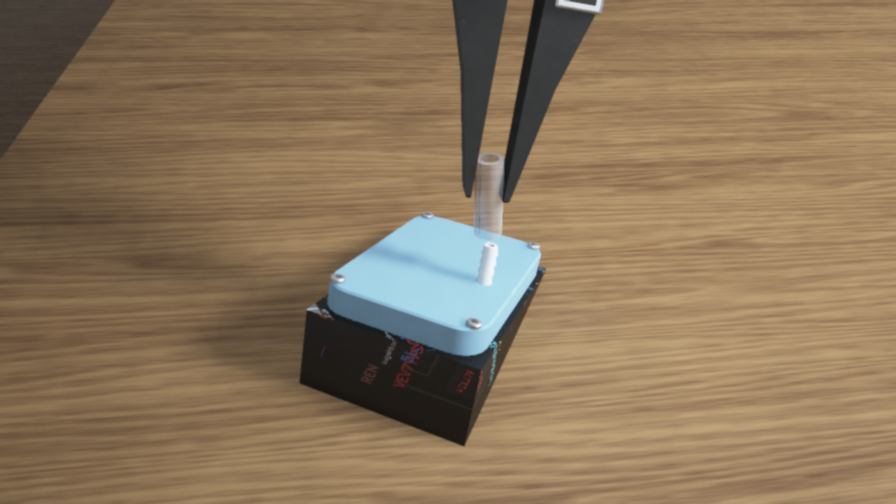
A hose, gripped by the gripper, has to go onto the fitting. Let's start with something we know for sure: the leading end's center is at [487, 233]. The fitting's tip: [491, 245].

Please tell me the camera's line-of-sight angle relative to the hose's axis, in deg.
58
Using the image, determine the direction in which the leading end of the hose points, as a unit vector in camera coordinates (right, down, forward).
[0.01, 0.83, 0.55]
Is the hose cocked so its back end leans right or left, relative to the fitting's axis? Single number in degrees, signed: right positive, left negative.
-8
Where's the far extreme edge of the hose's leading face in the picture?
[488, 225]
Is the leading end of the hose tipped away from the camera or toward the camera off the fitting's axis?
Away
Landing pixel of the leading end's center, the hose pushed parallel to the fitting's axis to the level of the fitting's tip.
[486, 240]
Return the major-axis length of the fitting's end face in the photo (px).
13
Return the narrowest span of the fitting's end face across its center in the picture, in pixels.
5
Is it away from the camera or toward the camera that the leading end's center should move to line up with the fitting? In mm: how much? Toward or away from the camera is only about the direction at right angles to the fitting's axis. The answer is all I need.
4 mm toward
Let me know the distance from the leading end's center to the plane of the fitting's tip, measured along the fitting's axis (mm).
4
